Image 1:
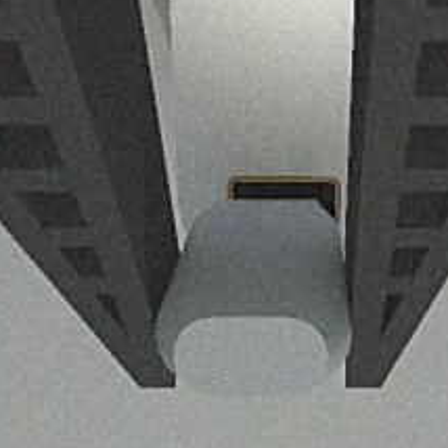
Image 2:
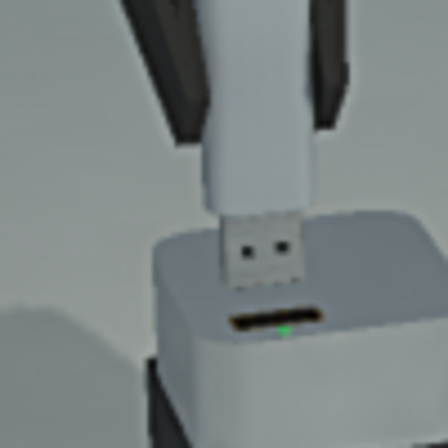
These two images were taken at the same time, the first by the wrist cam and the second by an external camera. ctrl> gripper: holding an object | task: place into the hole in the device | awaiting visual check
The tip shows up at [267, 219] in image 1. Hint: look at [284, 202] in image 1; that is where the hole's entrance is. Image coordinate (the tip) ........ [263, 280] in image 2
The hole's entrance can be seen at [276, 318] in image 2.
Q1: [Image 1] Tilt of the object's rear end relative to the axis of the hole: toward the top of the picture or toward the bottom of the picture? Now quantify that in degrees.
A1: Up, 2 deg
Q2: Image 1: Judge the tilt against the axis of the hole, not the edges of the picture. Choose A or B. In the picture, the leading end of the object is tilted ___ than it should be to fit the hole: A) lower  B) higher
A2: A
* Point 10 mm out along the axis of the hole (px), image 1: [282, 222]
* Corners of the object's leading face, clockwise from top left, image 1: [216, 199], [318, 199], [318, 238], [217, 238]
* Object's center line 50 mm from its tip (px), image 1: [251, 348]
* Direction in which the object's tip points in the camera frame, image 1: [0.00, -0.44, 0.90]
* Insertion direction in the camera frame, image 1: [0.00, -0.46, 0.89]
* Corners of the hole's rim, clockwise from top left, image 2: [231, 317], [313, 307], [320, 319], [238, 330]
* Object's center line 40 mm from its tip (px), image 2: [253, 26]
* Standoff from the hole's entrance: 6.6 mm
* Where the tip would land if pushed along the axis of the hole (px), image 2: [265, 321]
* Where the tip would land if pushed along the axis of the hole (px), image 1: [269, 206]
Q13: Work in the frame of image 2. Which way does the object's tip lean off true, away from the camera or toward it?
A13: Toward
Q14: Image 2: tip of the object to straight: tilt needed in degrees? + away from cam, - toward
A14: +2°
